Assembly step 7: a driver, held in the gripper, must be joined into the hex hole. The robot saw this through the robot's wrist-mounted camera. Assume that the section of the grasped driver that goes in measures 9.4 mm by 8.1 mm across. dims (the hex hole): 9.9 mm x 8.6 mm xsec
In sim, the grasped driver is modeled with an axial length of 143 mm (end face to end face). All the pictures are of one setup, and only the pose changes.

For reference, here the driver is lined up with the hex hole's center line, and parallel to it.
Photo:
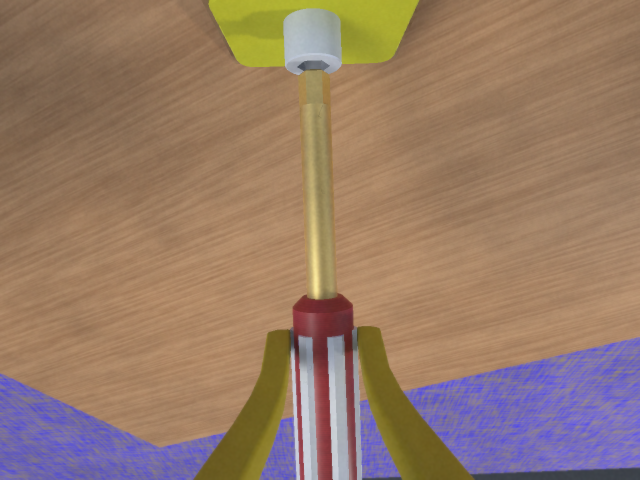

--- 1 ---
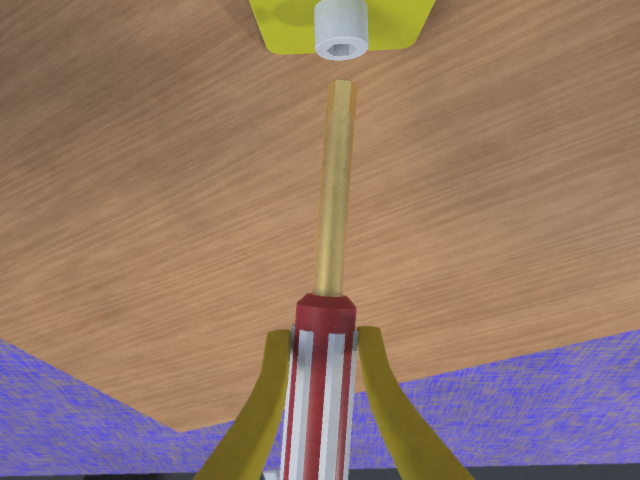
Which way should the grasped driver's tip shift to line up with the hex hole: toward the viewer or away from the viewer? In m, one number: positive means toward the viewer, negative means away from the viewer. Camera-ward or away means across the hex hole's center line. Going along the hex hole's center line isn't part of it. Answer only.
-0.0001

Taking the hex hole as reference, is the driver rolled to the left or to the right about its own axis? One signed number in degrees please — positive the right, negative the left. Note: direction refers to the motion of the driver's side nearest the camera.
2

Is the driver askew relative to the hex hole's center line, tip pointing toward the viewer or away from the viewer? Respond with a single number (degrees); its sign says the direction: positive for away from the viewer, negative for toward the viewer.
6

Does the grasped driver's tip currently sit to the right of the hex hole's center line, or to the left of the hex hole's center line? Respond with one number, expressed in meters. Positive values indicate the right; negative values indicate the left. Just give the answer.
-0.0001
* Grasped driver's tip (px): (342, 84)
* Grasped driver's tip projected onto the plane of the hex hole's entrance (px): (341, 49)
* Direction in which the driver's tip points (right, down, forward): [0.07, -1.00, 0.04]

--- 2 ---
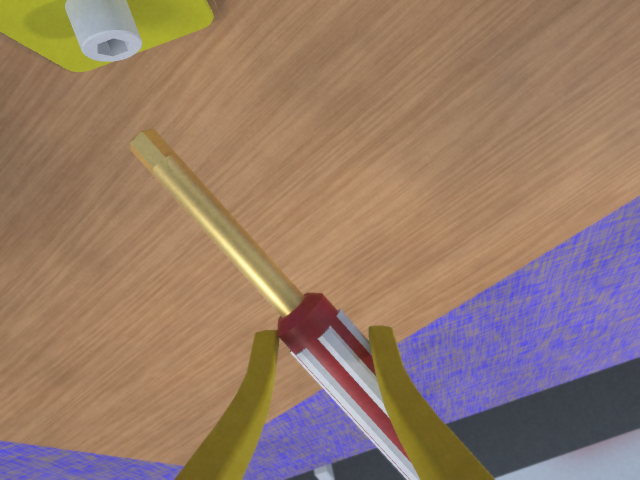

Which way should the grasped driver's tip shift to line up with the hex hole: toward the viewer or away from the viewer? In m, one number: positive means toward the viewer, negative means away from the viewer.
-0.0040

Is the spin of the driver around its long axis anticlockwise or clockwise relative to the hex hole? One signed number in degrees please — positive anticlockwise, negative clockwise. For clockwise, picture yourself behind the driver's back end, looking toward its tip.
0

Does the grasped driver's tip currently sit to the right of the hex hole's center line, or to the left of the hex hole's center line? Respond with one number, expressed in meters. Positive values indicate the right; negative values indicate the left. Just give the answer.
-0.0019
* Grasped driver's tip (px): (141, 138)
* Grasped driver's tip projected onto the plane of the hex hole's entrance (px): (103, 41)
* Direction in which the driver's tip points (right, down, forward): [-0.66, -0.75, -0.09]
